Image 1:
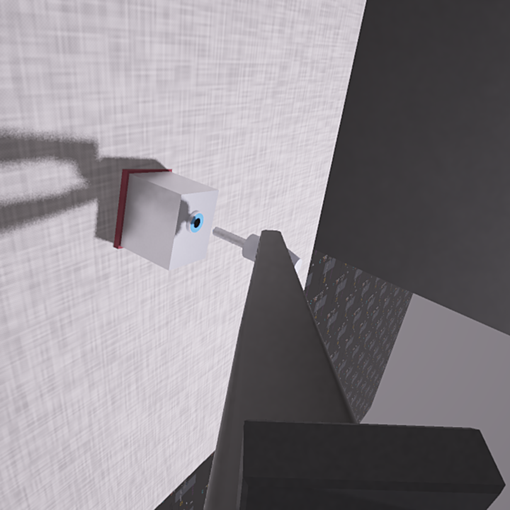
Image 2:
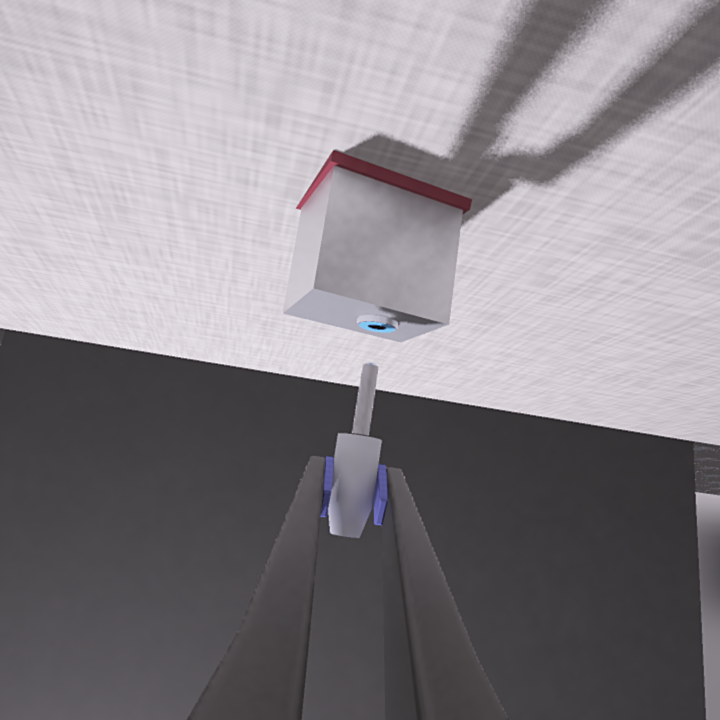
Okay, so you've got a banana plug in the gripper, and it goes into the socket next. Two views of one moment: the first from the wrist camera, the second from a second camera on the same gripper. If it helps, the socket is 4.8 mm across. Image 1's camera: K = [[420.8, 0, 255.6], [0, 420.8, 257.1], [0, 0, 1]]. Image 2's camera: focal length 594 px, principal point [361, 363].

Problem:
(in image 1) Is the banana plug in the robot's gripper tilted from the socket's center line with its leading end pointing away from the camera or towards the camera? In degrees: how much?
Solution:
0°

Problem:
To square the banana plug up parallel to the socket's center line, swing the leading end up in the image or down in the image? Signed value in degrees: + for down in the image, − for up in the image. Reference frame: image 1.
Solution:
0

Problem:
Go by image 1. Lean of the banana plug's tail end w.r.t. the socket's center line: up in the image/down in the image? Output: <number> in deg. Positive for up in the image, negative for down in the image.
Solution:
0

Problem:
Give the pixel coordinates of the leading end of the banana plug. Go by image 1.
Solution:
[214, 230]

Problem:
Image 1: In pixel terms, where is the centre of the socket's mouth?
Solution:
[197, 222]

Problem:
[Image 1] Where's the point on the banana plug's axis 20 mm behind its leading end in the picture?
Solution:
[253, 247]

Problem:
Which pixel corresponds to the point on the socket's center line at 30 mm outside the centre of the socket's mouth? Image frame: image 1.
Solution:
[254, 247]

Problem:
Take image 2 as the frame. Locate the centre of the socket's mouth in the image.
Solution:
[377, 327]

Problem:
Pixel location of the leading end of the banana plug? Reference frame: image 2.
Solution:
[370, 363]

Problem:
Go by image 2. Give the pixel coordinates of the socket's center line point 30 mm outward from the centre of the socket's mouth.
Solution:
[359, 448]

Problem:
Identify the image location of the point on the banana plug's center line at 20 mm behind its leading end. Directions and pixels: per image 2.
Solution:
[358, 445]

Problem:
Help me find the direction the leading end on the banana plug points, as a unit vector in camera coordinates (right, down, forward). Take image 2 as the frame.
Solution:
[0.15, -0.97, 0.20]

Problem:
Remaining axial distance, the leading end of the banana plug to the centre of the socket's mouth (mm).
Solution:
9 mm

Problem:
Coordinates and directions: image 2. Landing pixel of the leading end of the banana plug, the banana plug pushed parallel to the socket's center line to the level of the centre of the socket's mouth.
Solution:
[376, 327]

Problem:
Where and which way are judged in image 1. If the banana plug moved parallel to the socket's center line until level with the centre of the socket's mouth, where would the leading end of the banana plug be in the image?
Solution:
[197, 223]
